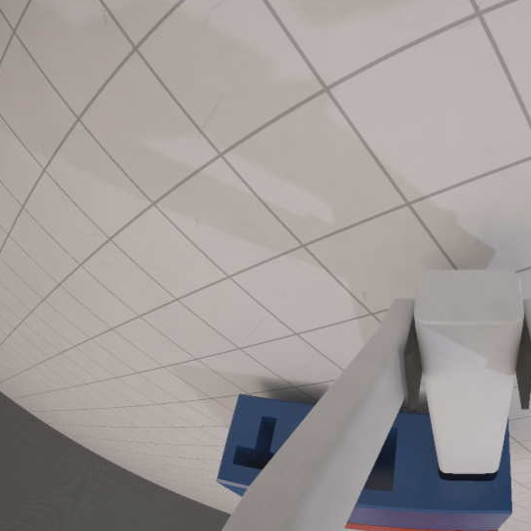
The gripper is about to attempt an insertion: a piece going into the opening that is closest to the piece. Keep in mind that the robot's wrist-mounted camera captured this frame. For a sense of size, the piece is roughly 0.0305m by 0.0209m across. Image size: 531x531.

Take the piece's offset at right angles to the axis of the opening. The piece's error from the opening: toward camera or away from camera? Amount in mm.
Away from camera, 1 mm.
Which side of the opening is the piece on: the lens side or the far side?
the far side
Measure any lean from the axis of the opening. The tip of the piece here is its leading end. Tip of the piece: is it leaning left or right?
Right.
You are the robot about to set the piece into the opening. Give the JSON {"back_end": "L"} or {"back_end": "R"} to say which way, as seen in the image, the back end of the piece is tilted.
{"back_end": "L"}
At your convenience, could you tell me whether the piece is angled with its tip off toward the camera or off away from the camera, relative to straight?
Toward
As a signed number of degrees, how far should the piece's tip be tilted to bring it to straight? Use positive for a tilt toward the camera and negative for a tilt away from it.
-3°
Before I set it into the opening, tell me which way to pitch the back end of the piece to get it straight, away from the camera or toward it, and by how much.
Toward the camera by 3°
